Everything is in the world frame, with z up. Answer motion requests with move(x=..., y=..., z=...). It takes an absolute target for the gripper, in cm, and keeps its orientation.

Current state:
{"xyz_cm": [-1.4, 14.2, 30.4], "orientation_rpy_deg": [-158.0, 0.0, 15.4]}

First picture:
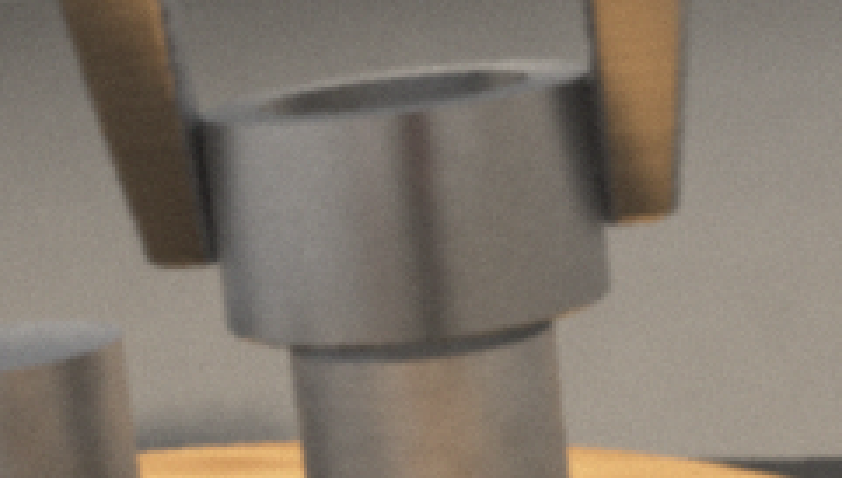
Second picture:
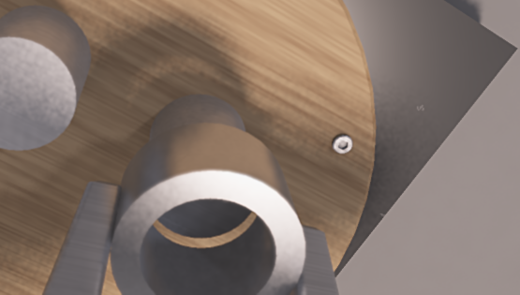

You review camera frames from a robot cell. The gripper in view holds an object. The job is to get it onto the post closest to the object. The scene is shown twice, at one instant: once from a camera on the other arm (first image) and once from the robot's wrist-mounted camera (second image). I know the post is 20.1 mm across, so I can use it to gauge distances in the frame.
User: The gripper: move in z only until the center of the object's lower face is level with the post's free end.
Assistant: move(x=-1.4, y=14.2, z=30.2)
